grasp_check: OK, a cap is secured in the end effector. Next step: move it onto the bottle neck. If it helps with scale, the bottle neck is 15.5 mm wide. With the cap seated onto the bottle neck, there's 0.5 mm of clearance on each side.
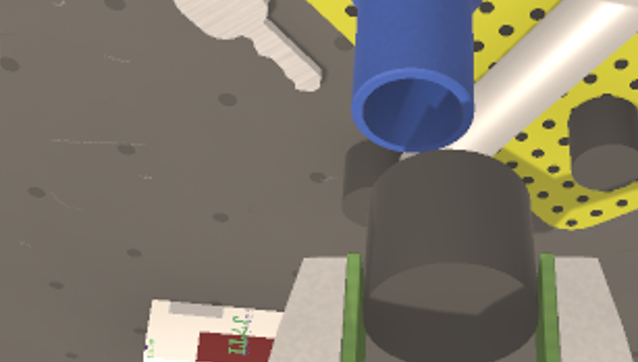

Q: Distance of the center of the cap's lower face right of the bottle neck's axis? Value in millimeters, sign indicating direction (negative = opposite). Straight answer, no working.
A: 4.7
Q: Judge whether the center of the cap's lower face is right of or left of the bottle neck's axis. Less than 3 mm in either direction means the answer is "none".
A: Right
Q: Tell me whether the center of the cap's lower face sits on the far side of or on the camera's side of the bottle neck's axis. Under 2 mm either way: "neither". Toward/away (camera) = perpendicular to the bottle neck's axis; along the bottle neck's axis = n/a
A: Far side
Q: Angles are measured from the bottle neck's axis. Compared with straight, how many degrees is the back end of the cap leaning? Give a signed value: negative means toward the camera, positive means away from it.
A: -6.6°
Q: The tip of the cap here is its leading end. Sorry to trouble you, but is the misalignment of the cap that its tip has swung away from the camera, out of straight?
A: Yes
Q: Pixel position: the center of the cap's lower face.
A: (449, 207)
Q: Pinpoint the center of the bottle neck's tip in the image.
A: (412, 114)
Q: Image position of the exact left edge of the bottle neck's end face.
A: (351, 113)
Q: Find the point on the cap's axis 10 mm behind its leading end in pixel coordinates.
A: (450, 269)
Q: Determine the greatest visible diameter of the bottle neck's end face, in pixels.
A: 123
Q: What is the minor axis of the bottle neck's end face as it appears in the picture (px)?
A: 84
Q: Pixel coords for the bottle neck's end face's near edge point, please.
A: (412, 70)
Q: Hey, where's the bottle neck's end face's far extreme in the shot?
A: (413, 154)
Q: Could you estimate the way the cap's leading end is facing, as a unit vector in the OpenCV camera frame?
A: [-0.01, -0.82, 0.57]
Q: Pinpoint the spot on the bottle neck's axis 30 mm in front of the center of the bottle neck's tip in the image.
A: (408, 322)
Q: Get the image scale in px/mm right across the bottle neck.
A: 8.0
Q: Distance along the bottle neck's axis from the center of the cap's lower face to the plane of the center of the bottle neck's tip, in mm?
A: 10.9 mm
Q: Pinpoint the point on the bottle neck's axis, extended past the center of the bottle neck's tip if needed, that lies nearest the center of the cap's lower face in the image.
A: (411, 184)
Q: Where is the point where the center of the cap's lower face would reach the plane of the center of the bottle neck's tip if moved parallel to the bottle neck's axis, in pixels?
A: (449, 138)
